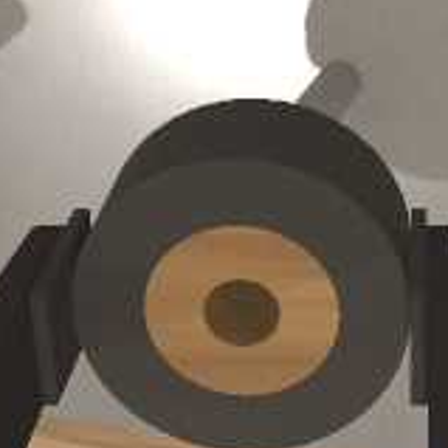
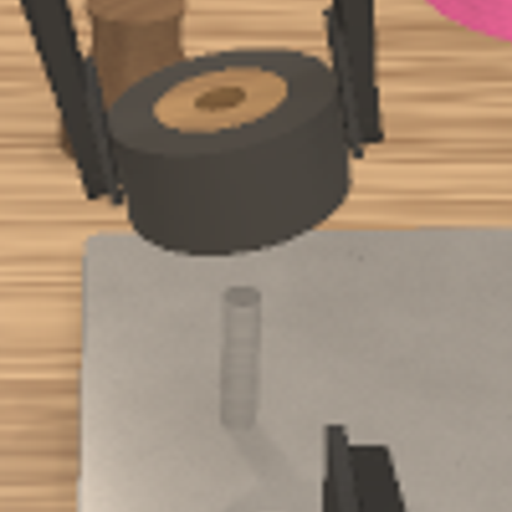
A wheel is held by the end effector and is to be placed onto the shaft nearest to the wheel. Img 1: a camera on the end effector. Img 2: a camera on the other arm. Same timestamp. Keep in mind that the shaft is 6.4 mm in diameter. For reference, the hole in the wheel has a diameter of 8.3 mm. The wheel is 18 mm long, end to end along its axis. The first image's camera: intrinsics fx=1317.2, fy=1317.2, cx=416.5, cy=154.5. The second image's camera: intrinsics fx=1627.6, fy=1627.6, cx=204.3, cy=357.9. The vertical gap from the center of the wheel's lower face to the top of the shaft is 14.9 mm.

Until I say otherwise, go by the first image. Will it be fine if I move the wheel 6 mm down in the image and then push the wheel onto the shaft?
No. That move goes the wrong way. Swing the wheel's tail end 11 degrees left, pivoting on its leading end. Shift the wheel 6 mm up in the image. Then guide it straight on.
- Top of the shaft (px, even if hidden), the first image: (291, 146)
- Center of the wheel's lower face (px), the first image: (260, 237)
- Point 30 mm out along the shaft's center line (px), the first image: (212, 251)
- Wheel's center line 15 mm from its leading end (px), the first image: (245, 300)
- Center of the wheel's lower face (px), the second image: (240, 198)
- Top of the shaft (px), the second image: (242, 296)
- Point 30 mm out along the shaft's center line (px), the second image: (248, 128)
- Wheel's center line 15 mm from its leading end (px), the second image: (223, 115)
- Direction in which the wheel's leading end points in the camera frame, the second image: [0.18, 0.82, 0.55]
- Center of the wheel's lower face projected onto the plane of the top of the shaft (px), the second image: (237, 278)
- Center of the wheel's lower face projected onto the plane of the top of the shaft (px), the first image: (295, 186)
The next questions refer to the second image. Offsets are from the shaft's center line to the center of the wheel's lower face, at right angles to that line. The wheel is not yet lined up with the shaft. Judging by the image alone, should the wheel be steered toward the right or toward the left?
Toward the right
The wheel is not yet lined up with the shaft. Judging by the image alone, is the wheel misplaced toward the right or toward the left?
Toward the left
